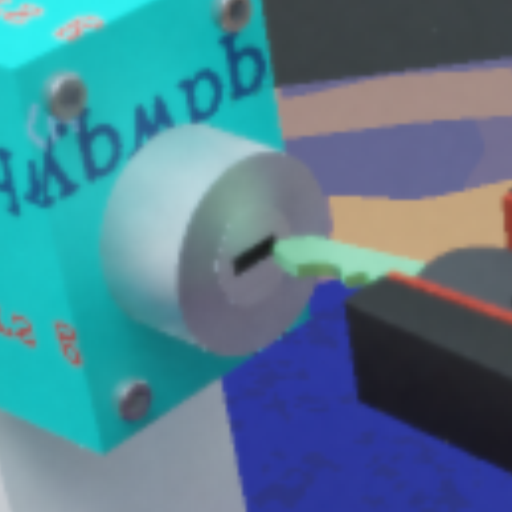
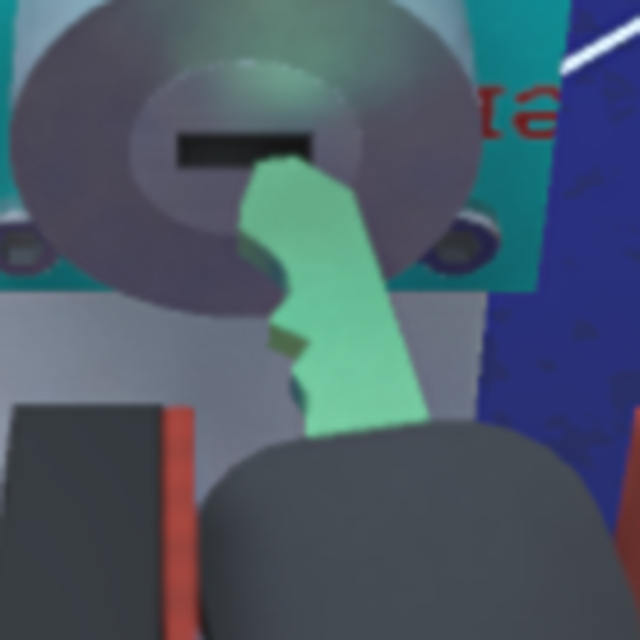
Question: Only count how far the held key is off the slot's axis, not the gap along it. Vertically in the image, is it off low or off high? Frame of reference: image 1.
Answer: High
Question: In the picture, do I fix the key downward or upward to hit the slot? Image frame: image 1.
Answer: Fix it downward in the picture.
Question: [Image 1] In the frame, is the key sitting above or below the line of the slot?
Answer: Above
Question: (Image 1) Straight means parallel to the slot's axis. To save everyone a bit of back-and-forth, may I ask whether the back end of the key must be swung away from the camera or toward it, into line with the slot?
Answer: Toward
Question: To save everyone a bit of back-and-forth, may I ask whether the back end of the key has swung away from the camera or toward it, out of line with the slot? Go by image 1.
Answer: Away
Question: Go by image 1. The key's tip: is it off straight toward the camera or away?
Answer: Toward, by 8.1°.
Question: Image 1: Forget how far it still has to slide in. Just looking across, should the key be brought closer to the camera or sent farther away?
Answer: closer
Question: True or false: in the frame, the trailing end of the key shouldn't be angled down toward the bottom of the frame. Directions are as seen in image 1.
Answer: False
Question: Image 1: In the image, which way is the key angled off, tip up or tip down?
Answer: Tip down
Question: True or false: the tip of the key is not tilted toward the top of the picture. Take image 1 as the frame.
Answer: True
